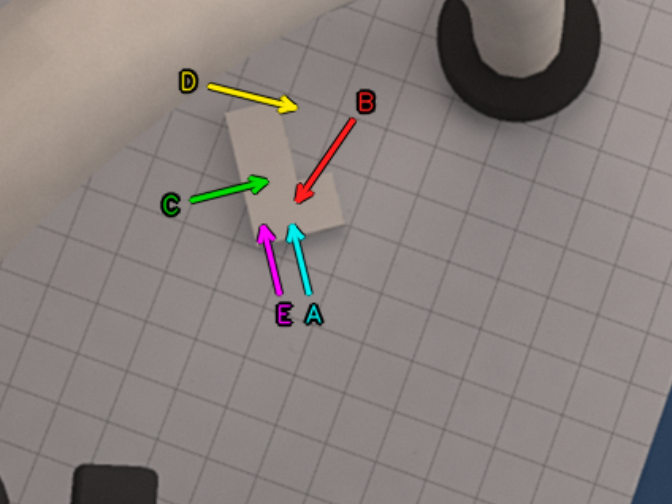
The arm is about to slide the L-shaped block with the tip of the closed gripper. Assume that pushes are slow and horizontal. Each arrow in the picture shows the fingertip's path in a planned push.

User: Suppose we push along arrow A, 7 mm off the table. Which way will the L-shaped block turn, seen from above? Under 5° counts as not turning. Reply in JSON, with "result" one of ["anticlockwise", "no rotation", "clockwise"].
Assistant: {"result": "no rotation"}
